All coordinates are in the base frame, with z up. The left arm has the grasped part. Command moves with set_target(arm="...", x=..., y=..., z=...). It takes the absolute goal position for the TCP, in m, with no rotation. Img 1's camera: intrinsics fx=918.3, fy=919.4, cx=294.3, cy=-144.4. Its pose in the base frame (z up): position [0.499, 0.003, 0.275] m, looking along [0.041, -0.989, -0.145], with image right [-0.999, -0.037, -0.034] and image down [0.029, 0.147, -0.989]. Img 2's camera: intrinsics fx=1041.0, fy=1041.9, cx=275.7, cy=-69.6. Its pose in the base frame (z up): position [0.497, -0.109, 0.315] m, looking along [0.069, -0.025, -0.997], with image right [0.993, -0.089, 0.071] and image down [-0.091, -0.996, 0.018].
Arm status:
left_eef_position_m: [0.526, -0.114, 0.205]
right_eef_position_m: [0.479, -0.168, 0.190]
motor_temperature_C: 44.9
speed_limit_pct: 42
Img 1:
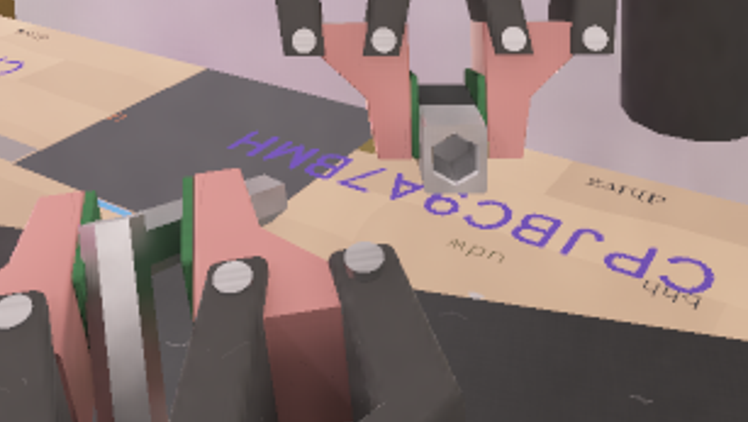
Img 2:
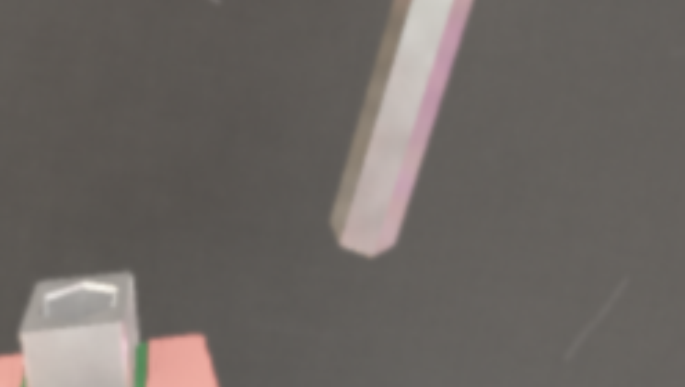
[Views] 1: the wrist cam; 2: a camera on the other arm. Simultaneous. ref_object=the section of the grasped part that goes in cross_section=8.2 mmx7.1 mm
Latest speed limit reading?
42%
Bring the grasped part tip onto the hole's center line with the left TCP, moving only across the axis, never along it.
set_target(arm="left", x=0.492, y=-0.115, z=0.211)
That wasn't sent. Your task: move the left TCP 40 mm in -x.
set_target(arm="left", x=0.486, y=-0.114, z=0.205)
